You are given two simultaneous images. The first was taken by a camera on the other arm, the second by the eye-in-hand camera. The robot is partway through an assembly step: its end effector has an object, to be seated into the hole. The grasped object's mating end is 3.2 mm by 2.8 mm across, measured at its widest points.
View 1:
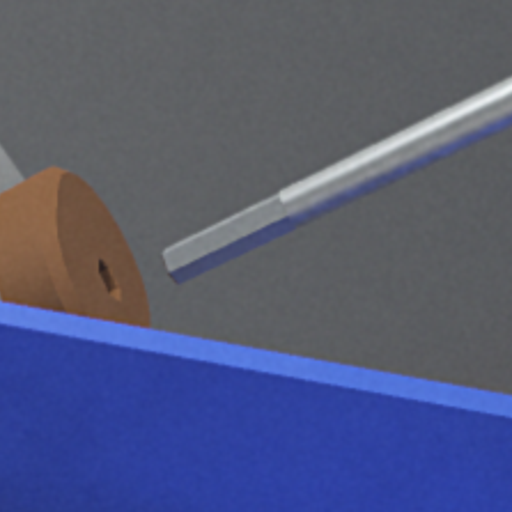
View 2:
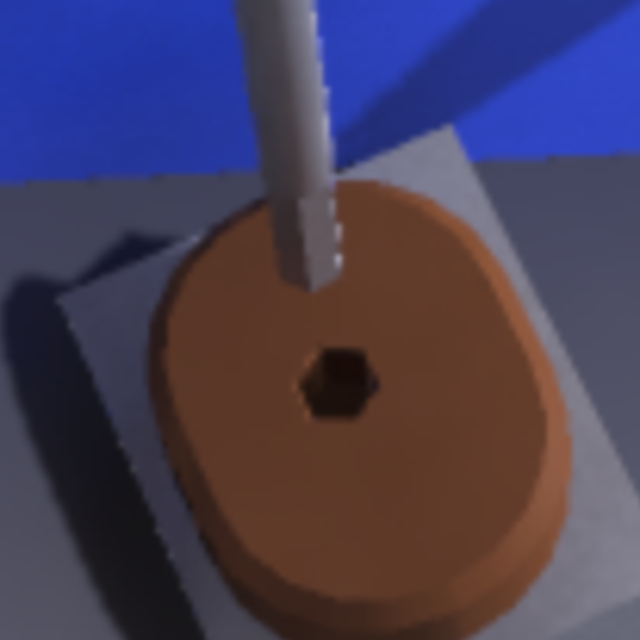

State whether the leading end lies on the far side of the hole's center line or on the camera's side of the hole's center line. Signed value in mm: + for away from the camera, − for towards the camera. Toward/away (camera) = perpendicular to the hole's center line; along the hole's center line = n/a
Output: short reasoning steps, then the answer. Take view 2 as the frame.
View 2: leading end at [309, 262], hole at [336, 384]
View 1: leading end at [170, 267], hole at [109, 279]
Let g be the gap along the axis, d the offset away from view 2's camera, and s the offset to the right in view 2
s ≈ -0.2 mm
In view 2 it looks 5.6 mm out along the axis: 0.38 g + 0.92 d = 5.6
In view 1 it looks 4.6 mm out along the axis: 0.96 g - 0.27 d - 0.08 s = 4.6
Solving: g = 5.8 mm, d = 3.7 mm
=> 3.7
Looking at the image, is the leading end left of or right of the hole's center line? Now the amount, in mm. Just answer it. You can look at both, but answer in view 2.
left, 0.2 mm
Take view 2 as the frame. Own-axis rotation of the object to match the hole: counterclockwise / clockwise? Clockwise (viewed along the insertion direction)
counterclockwise
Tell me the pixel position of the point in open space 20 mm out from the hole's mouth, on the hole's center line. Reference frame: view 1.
[343, 168]
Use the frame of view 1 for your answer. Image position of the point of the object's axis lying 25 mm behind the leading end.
[493, 111]
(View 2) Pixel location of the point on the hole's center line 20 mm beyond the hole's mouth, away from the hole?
[305, 202]
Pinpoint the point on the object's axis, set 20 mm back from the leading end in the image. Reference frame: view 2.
[281, 58]
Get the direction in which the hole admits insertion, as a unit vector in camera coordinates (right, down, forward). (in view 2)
[-0.01, 0.55, 0.83]
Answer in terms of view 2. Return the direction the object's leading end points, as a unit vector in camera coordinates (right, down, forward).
[-0.02, 0.57, 0.82]
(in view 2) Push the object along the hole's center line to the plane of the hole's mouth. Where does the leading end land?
[318, 313]
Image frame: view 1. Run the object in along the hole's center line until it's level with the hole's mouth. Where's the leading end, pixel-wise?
[105, 298]
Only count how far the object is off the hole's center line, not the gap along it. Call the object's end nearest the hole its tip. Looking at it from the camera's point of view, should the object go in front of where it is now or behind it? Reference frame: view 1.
behind
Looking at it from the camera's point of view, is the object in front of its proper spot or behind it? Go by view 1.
front
